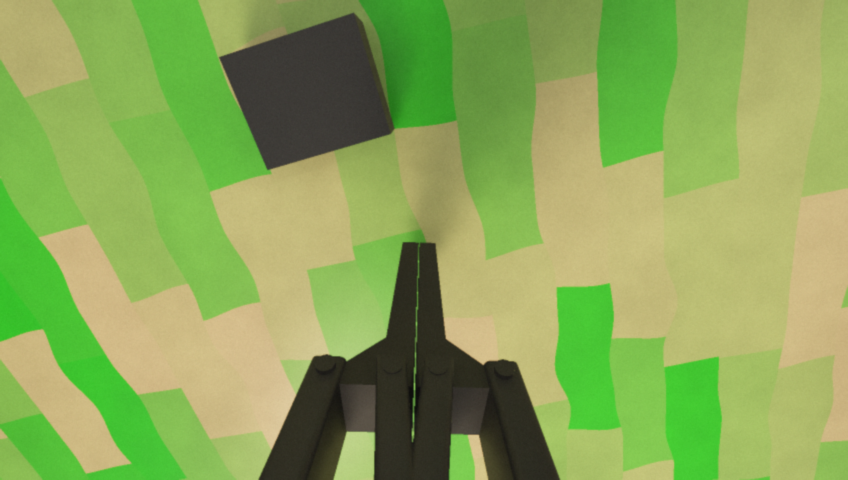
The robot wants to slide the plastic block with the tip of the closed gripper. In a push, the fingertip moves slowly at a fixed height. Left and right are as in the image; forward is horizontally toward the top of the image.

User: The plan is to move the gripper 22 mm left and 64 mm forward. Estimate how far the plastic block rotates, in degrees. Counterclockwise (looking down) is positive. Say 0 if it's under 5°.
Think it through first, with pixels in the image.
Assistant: The push goes from (418, 265) to (343, 68).
In the image, it goes mostly up.
The center of mass is at (315, 96).
The push's line passes right of the center of mass.
Pushing up, right of the center of mass, turns it counterclockwise.
Answer: 50

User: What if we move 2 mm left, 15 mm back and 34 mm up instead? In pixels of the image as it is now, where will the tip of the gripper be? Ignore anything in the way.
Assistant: (409, 364)
